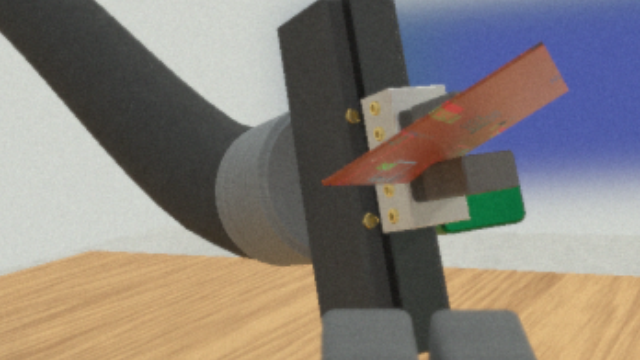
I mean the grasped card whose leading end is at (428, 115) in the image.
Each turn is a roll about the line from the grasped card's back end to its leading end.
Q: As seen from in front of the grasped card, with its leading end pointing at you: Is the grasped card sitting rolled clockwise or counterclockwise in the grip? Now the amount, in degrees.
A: 21° counterclockwise
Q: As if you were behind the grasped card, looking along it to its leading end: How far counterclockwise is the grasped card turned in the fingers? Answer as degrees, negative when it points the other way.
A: -21
